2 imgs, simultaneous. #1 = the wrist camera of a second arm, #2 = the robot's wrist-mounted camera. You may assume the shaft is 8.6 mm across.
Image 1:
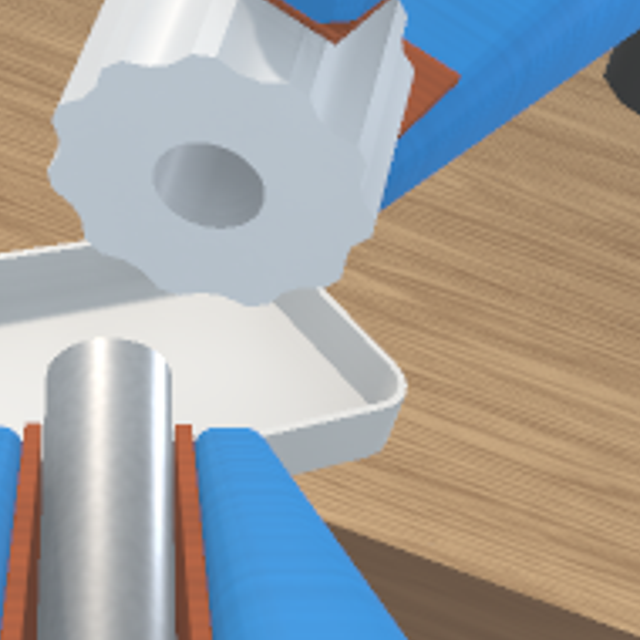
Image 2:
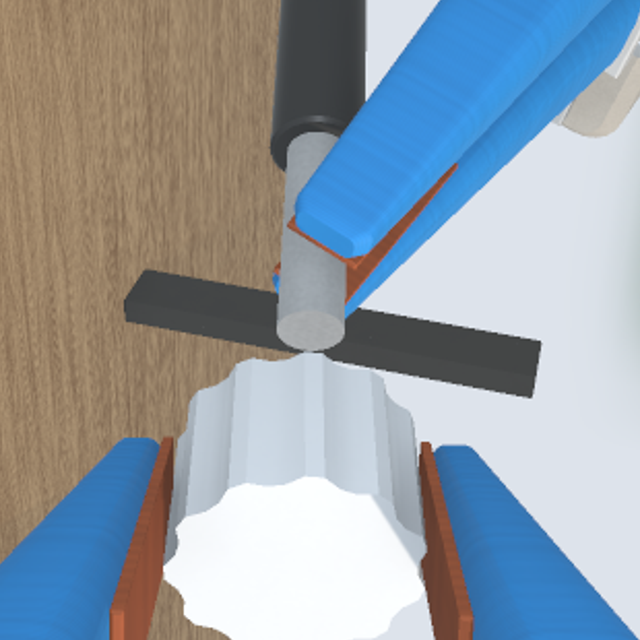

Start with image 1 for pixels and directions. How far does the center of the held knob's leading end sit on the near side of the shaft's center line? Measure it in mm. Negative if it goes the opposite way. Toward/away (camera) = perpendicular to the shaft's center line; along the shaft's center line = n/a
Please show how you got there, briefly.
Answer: Image 1: leading end at [208, 186], shaft at [108, 378]
Image 2: leading end at [297, 443], shaft at [310, 331]
Let g be the gap along the axis, d the offset away from image 1's camera, and s the offset to the right in image 1
s ≈ 7.4 mm
In image 1 it looks 14.7 mm out along the axis: 0.78 g - 0.63 d + 0.02 s = 14.7
In image 2 it looks -1.0 mm across the axis (right is positive): -0.98 d + 0.21 s = -1.0
Solving: g = 20.8 mm, d = 2.6 mm
Final answer: -2.6

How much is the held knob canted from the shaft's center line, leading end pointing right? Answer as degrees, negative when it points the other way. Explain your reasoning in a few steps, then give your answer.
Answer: Leading end at [208, 186]
10 mm back along its center line: [237, 102]
If it were straight, that would be at [205, 97]
The difference has a component of 32.8 px right
At about 12.49 px/mm, that's 32.8 / 12.49 = 2.6 mm
Its tail end leans asin(2.6 / 10) = 15° that way, so its leading end points left
Final answer: -15

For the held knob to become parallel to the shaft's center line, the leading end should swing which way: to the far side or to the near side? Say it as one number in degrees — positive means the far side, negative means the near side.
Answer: 2

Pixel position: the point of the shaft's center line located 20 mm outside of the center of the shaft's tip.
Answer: [110, 171]

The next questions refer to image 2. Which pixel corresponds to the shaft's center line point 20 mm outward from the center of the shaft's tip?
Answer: [305, 471]

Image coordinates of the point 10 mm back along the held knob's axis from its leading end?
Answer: [296, 511]

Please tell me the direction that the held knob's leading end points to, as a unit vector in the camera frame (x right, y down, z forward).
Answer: [-0.02, -0.56, 0.83]

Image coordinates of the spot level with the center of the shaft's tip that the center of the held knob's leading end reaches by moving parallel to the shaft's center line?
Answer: [303, 292]

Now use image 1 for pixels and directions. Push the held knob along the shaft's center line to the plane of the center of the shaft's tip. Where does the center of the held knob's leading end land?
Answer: [216, 401]

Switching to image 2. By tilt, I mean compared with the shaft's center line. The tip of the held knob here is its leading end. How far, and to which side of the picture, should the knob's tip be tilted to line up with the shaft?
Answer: 2° to the right

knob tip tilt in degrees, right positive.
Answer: -2
